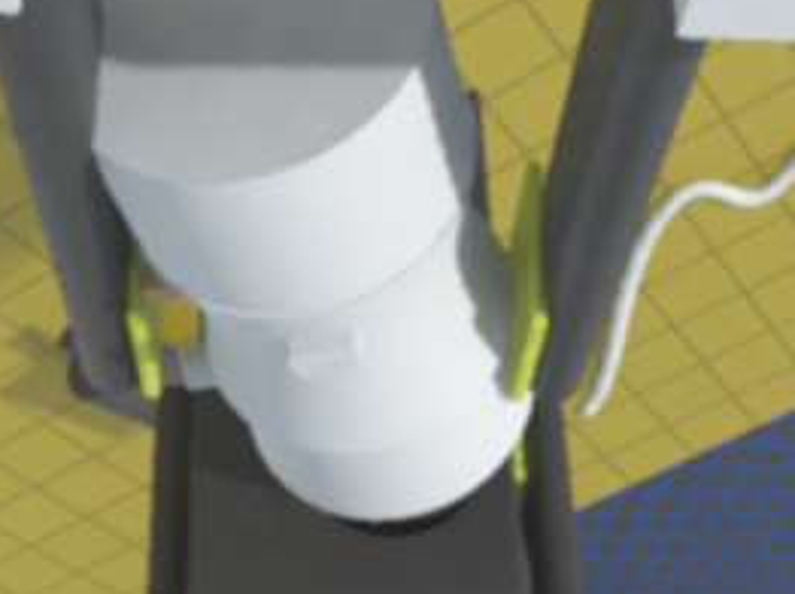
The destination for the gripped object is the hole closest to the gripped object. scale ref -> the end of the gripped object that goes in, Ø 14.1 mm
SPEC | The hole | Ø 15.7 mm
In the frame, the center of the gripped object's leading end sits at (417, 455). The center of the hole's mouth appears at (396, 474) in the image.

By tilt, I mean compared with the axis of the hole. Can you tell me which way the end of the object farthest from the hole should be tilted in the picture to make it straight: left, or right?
Right

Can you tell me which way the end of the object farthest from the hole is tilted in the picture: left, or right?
Left

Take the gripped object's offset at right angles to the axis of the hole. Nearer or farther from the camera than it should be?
nearer

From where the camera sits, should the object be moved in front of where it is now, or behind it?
behind

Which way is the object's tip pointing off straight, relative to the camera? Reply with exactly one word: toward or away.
away

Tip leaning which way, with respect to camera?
Away from the camera.

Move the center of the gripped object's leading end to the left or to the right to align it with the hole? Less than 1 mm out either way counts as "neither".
left

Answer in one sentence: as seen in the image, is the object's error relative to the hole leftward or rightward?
Its error is rightward.
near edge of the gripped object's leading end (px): (426, 517)
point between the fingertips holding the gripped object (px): (336, 323)
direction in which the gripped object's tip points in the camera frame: [0.17, 0.38, 0.91]
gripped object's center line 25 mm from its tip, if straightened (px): (399, 266)
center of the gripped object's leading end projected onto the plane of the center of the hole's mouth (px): (419, 477)
